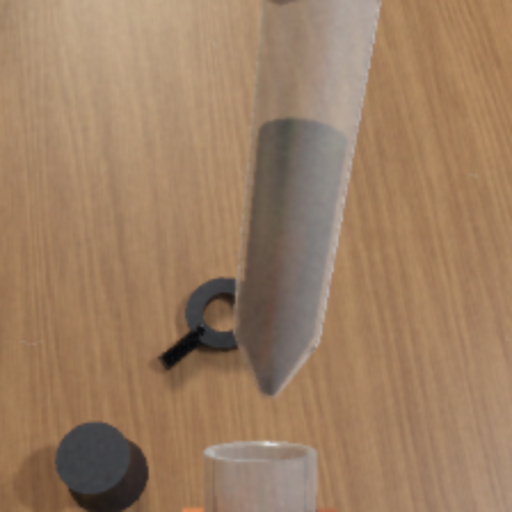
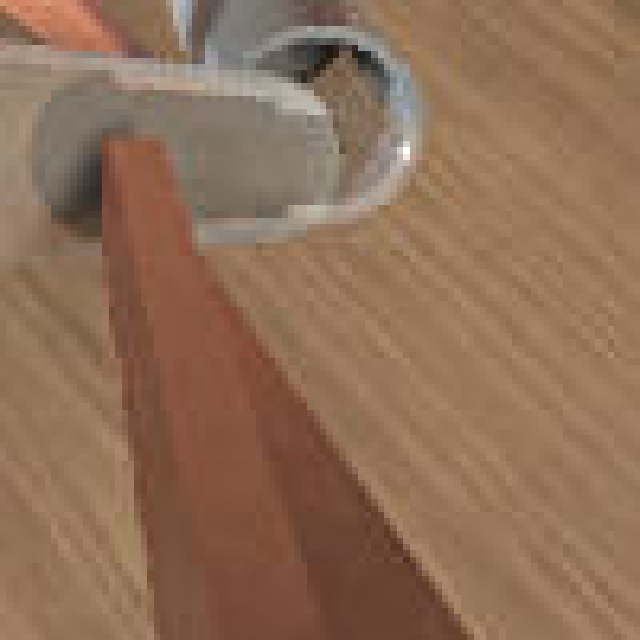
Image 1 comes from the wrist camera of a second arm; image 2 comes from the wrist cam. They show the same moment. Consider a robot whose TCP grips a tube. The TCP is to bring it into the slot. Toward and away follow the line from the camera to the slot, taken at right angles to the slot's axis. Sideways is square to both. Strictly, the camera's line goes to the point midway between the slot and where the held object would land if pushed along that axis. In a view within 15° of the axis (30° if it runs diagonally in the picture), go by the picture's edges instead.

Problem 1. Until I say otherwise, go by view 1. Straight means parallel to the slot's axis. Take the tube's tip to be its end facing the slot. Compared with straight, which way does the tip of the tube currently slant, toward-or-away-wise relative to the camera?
Away from the camera

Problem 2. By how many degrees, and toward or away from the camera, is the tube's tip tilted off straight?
34 degrees, away from the camera.

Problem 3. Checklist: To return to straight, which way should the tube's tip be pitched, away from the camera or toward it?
The tip should be pitched 34° toward the camera.

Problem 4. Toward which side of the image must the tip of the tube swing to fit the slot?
Right

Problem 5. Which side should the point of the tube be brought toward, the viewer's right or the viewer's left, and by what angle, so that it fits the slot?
The viewer's right, 6°

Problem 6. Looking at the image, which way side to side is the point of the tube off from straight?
Left

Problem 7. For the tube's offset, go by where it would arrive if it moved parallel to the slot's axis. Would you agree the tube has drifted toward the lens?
Yes

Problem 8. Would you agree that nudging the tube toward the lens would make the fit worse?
Yes

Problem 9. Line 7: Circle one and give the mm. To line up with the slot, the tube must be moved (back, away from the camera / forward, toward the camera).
Back, away from the camera, 3.1 mm

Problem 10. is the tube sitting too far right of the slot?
yes
